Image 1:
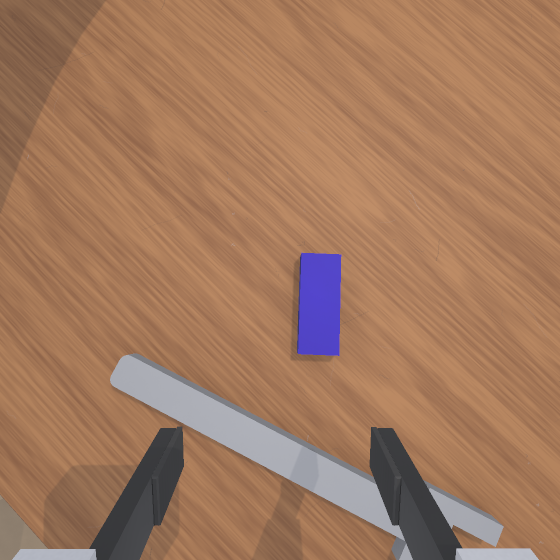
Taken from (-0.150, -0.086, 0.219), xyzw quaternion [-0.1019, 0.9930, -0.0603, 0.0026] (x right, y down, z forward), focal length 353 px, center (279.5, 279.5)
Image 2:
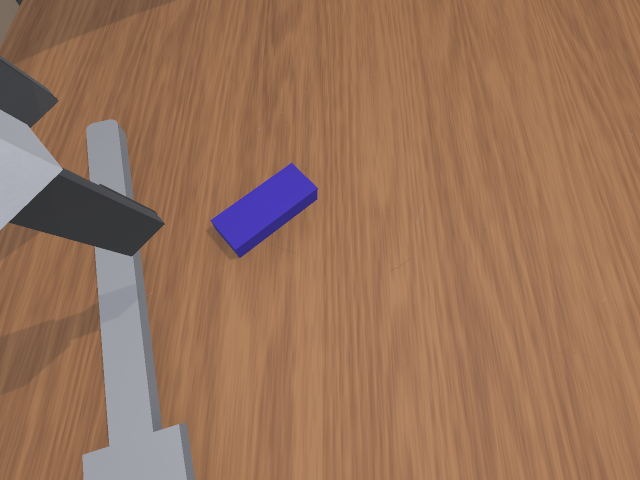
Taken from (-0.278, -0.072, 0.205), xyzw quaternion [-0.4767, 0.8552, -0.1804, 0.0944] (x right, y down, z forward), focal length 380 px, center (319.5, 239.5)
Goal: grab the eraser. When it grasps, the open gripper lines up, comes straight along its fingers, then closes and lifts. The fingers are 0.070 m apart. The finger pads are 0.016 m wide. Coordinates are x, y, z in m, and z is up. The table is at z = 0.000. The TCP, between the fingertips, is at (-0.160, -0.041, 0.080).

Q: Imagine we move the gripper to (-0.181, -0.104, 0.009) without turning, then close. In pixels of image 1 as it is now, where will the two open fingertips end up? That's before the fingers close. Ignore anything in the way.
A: (274, 304) and (392, 304)

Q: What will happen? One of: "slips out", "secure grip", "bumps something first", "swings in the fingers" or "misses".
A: secure grip

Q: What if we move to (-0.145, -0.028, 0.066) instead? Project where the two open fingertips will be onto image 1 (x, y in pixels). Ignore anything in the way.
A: (150, 460) and (320, 460)

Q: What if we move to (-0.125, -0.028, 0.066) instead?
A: (103, 449) and (273, 449)

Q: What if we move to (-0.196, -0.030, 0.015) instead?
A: (273, 439) and (399, 439)
